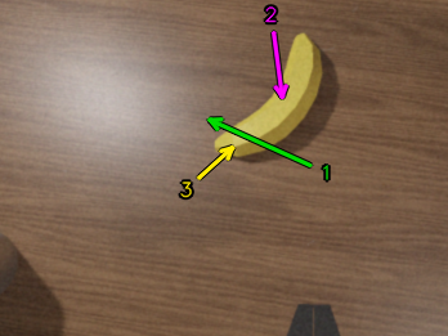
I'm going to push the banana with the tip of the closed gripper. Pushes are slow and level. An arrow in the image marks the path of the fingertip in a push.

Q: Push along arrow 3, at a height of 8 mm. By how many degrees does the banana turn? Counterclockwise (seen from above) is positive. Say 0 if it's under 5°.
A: 0
